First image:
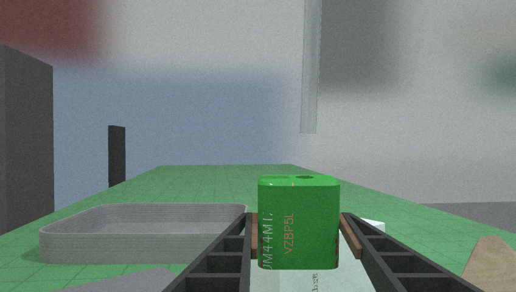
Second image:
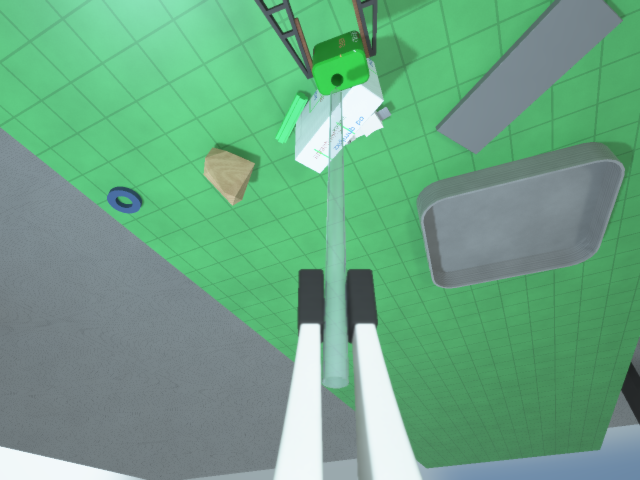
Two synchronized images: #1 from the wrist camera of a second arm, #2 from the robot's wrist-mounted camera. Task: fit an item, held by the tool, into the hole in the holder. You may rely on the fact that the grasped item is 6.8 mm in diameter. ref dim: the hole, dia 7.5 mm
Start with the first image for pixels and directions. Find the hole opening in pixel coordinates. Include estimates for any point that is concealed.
(304, 177)
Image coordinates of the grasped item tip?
(308, 133)
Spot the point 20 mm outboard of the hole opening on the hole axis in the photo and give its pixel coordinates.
(305, 127)
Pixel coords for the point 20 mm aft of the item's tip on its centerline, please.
(310, 82)
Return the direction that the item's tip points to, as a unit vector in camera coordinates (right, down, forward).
[-0.02, 0.99, 0.10]
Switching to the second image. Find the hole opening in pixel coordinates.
(337, 80)
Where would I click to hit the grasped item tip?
(336, 94)
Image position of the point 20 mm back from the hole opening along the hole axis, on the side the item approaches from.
(338, 94)
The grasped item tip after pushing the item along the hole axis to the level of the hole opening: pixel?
(335, 81)
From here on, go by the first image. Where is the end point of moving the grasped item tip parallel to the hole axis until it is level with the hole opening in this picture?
(307, 177)
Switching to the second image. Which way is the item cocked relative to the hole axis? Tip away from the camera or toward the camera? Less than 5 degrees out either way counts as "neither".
neither
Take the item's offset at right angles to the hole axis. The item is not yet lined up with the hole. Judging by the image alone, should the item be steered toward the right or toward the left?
Toward the right
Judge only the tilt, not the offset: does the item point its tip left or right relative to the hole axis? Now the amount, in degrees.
2 degrees right
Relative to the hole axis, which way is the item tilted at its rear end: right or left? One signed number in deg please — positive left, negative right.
2
